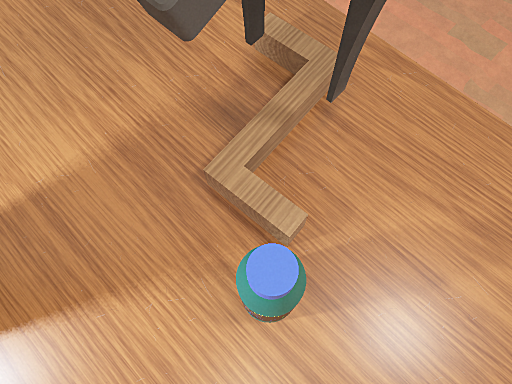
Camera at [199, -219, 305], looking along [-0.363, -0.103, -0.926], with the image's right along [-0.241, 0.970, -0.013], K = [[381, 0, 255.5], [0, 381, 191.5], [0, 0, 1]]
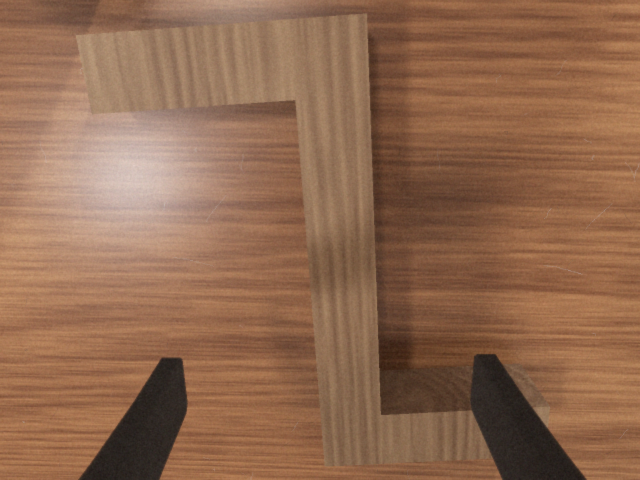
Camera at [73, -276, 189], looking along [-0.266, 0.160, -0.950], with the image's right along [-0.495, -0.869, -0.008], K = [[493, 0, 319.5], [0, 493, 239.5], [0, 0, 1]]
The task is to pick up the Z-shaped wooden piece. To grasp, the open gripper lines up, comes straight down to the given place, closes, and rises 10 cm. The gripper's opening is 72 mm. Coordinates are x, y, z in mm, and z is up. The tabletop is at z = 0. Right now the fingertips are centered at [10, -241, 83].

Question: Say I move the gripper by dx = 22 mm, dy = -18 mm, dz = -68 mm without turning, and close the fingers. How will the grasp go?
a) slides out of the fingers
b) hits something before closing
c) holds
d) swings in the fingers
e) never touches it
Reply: c
